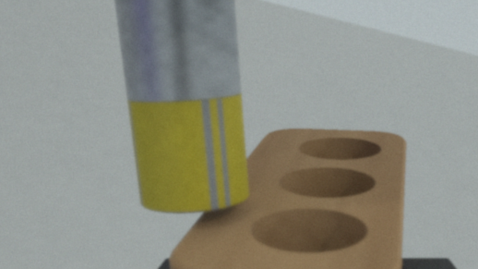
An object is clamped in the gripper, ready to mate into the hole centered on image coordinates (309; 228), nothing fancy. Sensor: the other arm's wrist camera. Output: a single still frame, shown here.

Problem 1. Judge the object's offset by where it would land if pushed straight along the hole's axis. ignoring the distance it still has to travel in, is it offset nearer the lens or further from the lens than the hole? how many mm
further from the lens, 7.1 mm
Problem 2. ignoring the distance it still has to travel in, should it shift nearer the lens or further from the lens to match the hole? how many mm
nearer the lens, 7.1 mm
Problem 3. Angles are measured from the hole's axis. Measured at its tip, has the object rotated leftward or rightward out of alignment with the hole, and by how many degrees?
Rightward, 2°
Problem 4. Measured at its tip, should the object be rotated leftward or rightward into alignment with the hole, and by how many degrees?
Leftward, 2°
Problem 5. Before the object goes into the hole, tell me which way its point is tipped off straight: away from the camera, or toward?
Toward
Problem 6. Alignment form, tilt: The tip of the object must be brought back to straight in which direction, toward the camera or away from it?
The tip must be brought back 6° away from the camera.
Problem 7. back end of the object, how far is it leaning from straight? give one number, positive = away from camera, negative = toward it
+6°
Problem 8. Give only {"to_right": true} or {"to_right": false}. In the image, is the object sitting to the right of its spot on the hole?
{"to_right": false}
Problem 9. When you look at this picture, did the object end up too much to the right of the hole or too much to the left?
left
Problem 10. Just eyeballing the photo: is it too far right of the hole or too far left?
It's too far left.
